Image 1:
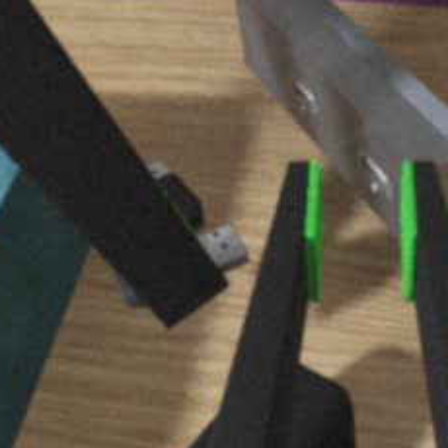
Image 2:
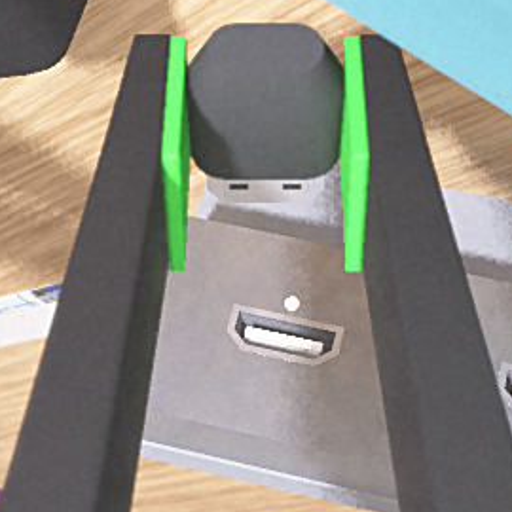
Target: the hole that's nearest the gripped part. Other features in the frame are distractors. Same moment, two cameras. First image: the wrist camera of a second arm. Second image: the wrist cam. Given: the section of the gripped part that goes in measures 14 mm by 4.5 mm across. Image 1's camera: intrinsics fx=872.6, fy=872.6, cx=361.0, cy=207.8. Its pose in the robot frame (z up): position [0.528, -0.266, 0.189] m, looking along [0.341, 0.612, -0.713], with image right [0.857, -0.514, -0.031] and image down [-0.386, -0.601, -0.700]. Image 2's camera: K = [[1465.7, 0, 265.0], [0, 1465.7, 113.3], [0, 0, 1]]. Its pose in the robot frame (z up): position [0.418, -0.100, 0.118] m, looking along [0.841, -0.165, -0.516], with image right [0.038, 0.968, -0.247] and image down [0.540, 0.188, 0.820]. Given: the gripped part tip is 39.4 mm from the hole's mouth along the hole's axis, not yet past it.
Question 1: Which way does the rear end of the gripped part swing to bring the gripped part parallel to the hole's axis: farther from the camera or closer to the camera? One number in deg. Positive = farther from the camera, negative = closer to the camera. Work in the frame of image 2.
+0.6

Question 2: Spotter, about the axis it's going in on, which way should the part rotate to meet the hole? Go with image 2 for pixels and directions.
Clockwise

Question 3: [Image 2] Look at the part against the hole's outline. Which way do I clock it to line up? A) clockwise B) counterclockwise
A

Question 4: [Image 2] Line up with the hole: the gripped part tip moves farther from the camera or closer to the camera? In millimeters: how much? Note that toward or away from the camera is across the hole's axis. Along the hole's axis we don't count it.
closer, 1.9 mm

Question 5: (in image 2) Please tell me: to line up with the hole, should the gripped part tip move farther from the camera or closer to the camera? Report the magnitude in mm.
closer, 1.9 mm

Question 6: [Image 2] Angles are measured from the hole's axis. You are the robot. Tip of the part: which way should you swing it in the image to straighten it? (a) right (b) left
a
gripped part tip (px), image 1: (238, 241)
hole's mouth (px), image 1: (374, 172)
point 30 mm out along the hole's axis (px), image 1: (270, 217)
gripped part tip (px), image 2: (265, 187)
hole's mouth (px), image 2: (283, 336)
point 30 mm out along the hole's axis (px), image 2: (276, 237)
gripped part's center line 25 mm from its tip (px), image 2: (265, 71)
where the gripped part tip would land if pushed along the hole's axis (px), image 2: (276, 325)
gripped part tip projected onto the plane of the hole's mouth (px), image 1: (378, 179)

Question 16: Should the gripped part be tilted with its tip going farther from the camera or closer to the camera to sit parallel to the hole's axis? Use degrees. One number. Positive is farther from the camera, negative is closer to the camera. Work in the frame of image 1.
+1.6

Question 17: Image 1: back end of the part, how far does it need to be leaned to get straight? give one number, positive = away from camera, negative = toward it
-1.6°
